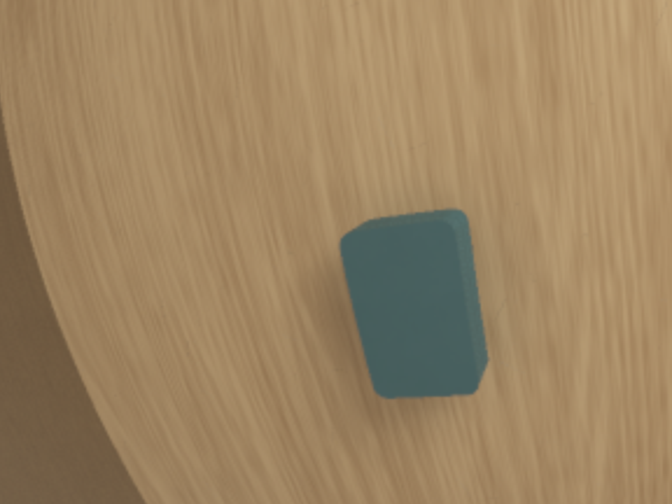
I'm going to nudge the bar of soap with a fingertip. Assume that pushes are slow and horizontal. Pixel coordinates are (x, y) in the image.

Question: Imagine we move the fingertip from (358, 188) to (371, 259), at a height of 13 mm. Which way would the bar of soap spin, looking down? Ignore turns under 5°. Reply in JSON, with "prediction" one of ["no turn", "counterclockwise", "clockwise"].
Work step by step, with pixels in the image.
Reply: In the image, it goes mostly down.
The center of mass is at (417, 306).
The push's line passes left of the center of mass.
Pushing down, left of the center of mass, turns it counterclockwise.
Answer: {"prediction": "counterclockwise"}
